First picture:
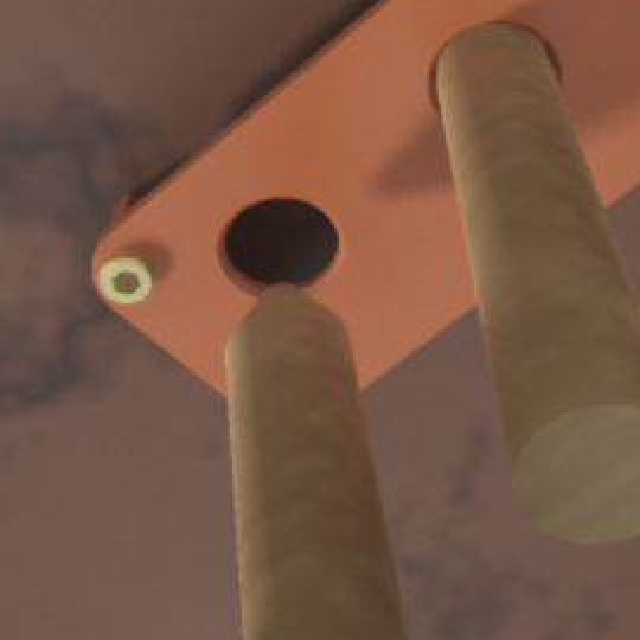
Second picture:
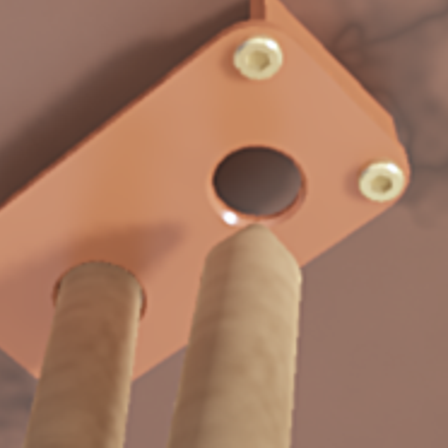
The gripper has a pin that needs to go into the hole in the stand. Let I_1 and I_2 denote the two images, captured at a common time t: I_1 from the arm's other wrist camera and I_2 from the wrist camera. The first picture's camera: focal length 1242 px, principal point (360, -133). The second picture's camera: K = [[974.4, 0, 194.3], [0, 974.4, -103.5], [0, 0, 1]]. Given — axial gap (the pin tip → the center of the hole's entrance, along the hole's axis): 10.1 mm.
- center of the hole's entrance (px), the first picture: (281, 249)
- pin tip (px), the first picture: (281, 299)
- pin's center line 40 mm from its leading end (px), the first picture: (323, 617)
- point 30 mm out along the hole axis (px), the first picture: (276, 441)
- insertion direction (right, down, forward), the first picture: [-0.04, -0.36, 0.93]
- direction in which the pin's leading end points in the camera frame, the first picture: [-0.15, -0.36, 0.92]
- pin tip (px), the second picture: (256, 236)
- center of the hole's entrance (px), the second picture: (256, 187)
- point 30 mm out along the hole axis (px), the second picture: (260, 335)
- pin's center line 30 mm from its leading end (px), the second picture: (234, 403)
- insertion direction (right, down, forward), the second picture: [0.04, -0.35, 0.93]
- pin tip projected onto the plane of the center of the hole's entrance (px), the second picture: (255, 192)
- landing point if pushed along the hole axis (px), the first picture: (282, 243)
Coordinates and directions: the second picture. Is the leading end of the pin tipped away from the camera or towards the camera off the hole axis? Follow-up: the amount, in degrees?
away, 1 degree
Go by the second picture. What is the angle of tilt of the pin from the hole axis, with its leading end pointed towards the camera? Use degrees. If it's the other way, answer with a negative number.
-1
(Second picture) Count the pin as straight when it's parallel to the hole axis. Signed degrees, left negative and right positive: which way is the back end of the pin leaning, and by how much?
-6°
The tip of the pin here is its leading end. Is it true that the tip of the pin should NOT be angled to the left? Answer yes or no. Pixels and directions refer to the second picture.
no
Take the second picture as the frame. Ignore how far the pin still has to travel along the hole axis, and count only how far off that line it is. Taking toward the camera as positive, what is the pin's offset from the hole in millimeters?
-1.0 mm
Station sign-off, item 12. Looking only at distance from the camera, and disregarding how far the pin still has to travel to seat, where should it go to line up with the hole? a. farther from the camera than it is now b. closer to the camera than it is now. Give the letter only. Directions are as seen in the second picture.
b
